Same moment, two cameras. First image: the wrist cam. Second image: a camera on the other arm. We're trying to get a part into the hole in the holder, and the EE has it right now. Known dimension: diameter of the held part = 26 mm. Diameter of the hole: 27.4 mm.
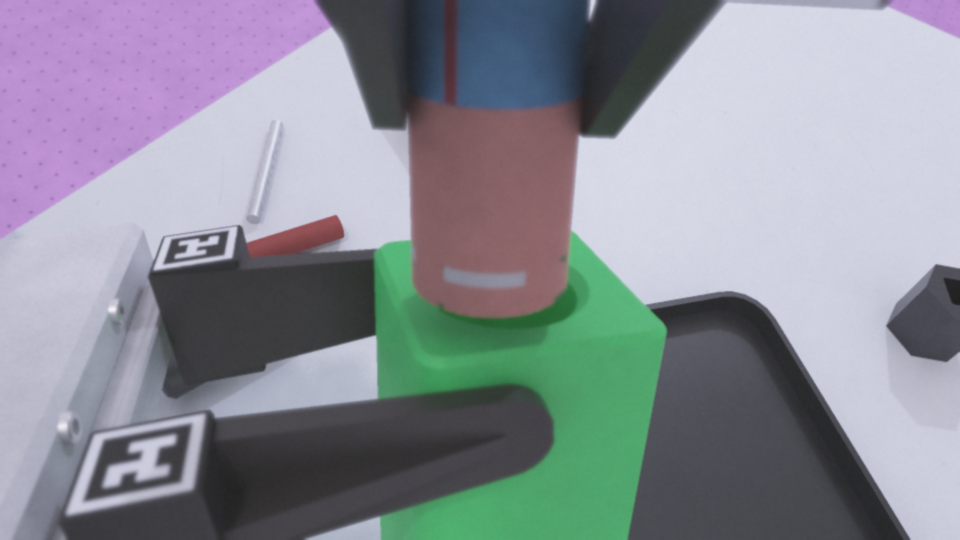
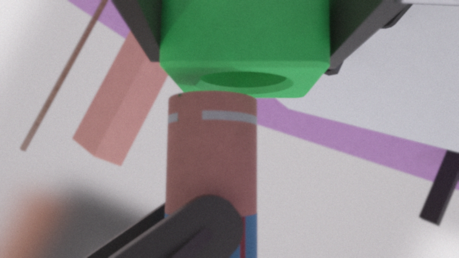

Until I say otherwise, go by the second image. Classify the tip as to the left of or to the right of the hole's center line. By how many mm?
Left, 8.9 mm

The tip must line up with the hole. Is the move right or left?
Right

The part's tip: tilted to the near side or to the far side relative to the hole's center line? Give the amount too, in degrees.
Far side, 1°

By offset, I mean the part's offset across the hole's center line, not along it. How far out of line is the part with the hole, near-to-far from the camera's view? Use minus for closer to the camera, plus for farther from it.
-5.4 mm

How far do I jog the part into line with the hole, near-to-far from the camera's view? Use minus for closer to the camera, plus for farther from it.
+5.4 mm

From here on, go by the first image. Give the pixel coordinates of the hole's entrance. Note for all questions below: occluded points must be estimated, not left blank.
(504, 283)

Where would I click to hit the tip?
(489, 279)

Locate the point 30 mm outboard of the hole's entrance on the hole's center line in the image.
(515, 124)

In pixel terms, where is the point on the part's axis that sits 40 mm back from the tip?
(496, 33)

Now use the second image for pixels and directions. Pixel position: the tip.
(213, 99)

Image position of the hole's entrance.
(242, 84)

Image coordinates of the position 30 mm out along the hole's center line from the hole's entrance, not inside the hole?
(241, 181)

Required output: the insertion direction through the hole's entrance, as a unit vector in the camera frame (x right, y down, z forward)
[0.01, -1.00, 0.10]

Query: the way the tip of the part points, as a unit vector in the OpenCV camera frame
[0.01, -0.99, 0.12]

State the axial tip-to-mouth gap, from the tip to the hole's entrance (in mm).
6.0 mm

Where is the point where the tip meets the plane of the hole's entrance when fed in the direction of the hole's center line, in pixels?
(213, 79)

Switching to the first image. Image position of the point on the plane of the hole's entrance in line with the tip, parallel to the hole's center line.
(487, 310)

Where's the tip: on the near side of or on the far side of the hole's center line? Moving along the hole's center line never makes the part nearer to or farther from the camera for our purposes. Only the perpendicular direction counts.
Near side

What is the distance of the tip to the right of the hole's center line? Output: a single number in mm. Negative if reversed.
-2.7

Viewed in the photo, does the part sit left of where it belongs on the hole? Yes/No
Yes
